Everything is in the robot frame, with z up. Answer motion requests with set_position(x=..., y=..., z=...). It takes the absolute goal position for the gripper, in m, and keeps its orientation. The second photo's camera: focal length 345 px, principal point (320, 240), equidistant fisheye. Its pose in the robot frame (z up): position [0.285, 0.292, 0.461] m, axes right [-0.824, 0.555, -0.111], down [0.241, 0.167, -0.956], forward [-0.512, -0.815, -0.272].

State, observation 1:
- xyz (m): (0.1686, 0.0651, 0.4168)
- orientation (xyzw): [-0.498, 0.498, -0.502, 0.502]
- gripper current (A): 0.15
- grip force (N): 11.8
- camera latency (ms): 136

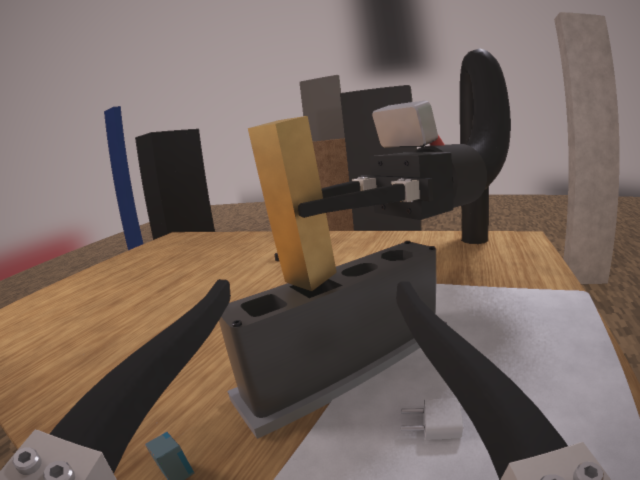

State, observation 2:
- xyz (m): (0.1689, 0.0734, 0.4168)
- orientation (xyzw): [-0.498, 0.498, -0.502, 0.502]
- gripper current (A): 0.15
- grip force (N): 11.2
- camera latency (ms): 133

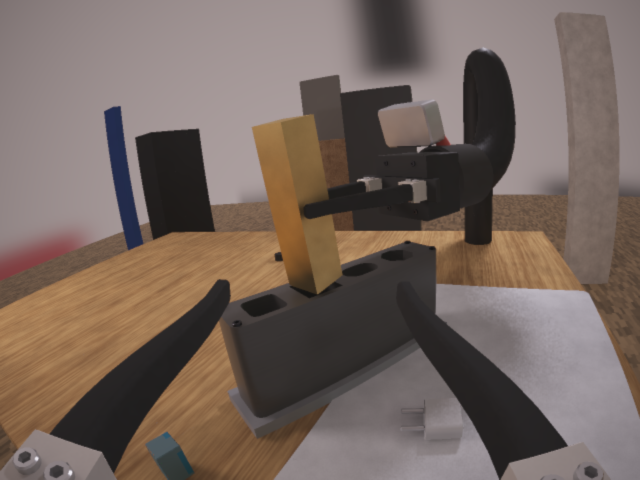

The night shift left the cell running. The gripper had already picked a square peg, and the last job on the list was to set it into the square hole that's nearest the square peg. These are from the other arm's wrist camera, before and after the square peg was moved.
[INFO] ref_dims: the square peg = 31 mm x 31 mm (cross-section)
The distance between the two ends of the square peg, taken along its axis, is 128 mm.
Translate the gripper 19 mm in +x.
set_position(x=0.1879, y=0.0734, z=0.4168)

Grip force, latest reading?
11.2 N
